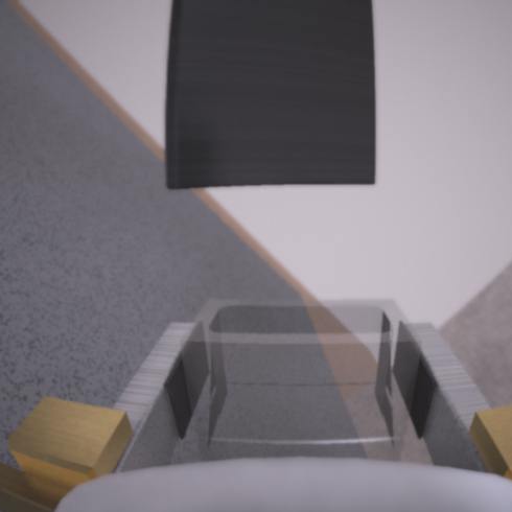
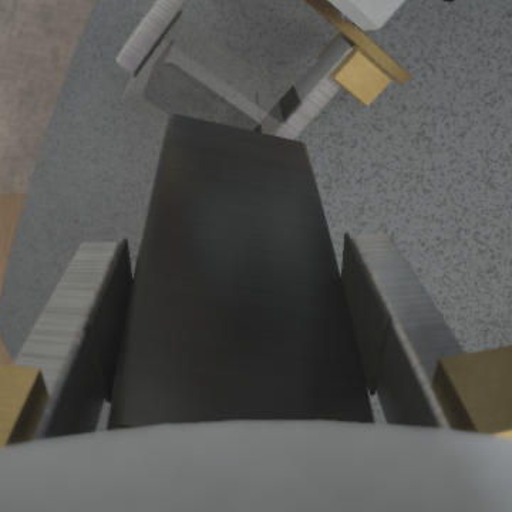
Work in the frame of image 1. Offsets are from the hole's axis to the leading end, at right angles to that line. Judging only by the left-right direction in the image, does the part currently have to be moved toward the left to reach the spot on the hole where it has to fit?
No
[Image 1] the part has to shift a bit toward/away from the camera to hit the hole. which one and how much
away, 10.0 mm
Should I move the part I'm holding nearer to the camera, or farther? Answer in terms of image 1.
I should move it farther.
